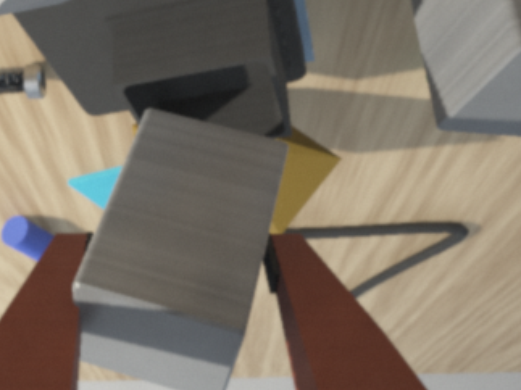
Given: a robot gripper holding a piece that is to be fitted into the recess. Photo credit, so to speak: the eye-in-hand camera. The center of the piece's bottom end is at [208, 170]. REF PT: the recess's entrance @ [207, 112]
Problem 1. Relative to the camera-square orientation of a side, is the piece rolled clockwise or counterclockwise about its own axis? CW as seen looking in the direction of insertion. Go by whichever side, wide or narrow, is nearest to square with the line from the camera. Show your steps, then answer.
Across its leading end, its midline runs from [145, 154] to [272, 187]
Square to the camera, that would run from [145, 151] to [271, 190]
So it's rolled about 4° counterclockwise
Answer: counterclockwise
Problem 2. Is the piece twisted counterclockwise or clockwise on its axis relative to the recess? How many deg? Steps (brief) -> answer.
Across its leading end, its midline runs from [145, 154] to [272, 187]
Matched to the recess, that would run from [147, 168] to [273, 172]
So it's rolled about 19° clockwise
Answer: clockwise, 19°
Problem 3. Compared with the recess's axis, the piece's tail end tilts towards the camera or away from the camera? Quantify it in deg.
towards, 15°
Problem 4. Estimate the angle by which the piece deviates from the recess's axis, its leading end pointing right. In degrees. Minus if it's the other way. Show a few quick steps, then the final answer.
Leading end at [208, 170]
50 mm back along its center line: [157, 329]
If it were straight, that would be at [217, 355]
The difference has a component of 56.0 px left
At about 4.27 px/mm, that's 56.0 / 4.27 = 13.1 mm
Its tail end leans asin(13.1 / 50) = 15° that way, so its leading end points right
Answer: 15
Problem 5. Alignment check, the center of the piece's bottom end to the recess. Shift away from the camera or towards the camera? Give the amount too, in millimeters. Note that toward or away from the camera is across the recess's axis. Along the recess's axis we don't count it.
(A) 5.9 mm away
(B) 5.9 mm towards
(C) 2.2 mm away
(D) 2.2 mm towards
A
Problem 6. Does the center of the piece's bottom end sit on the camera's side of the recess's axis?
yes
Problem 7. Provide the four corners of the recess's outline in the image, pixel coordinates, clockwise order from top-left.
[119, 87], [266, 60], [286, 134], [161, 153]
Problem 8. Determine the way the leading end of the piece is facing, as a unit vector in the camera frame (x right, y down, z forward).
[0.29, -0.75, 0.60]
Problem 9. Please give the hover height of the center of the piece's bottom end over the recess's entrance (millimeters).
22.0 mm
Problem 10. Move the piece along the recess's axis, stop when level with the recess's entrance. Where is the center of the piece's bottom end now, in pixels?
[205, 101]
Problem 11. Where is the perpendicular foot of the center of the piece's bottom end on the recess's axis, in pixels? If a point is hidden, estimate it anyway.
[211, 180]
